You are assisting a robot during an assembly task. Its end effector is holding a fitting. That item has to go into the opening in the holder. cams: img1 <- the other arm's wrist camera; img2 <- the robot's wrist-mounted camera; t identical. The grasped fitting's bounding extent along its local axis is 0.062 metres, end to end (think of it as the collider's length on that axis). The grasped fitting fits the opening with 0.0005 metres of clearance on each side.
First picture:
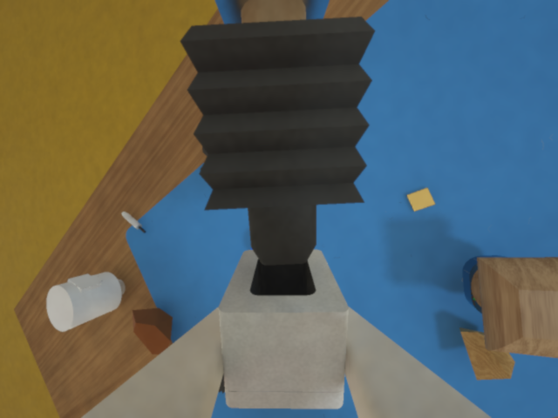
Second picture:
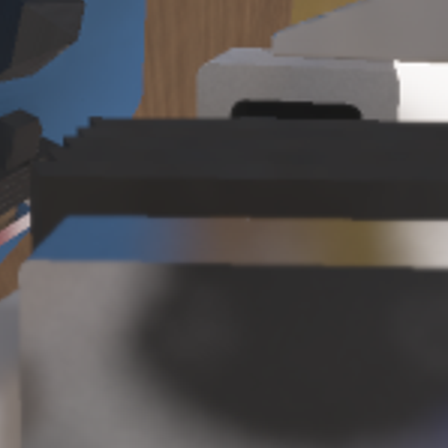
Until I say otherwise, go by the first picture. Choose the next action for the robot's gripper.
Tilt the fitting's rear end 4° away from the viewer, pivoting on its tip. Then slide it straight in.
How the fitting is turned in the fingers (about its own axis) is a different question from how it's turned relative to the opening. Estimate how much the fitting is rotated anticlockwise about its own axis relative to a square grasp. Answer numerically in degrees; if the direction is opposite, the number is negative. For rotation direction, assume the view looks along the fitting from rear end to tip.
0
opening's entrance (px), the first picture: (282, 272)
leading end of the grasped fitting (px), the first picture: (283, 250)
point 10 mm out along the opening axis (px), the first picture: (282, 240)
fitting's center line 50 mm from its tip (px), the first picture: (274, 47)
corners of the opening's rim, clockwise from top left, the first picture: (258, 256), (306, 256), (317, 295), (248, 295)
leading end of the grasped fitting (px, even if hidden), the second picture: (291, 158)
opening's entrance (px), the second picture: (295, 149)
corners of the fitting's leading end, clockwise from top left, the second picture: (241, 122), (342, 123), (341, 193), (241, 192)
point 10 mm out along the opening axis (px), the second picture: (289, 164)
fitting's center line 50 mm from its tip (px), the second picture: (272, 312)
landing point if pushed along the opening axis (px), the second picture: (296, 147)
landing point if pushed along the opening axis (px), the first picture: (283, 272)
